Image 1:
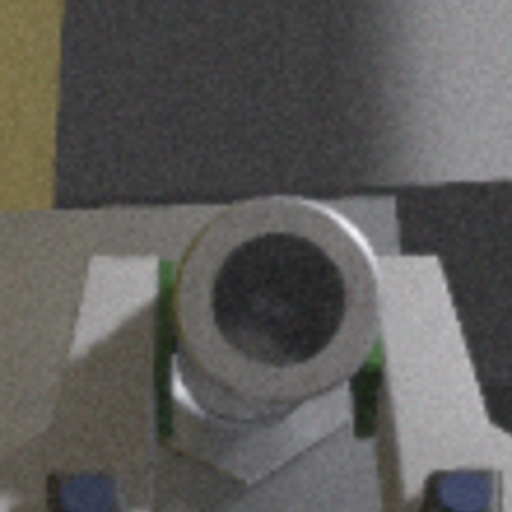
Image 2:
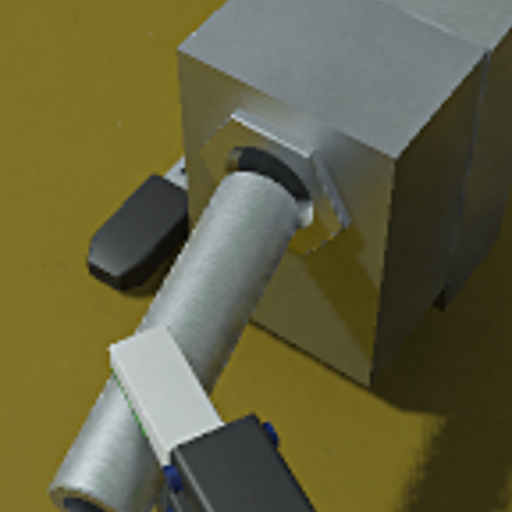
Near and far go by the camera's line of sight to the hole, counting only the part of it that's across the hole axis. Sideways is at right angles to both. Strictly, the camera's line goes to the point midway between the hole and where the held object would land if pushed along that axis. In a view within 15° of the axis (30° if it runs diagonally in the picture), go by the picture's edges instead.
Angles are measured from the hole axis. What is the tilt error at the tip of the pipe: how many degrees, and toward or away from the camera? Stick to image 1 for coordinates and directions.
12° away from the camera
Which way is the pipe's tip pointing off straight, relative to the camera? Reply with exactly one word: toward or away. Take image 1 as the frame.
away
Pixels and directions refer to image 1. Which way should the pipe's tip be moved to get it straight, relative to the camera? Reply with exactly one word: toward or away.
toward
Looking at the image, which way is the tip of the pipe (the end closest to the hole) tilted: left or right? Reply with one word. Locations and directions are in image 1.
left
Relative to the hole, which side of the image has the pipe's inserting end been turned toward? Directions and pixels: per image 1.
Left
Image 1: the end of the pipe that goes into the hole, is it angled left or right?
left
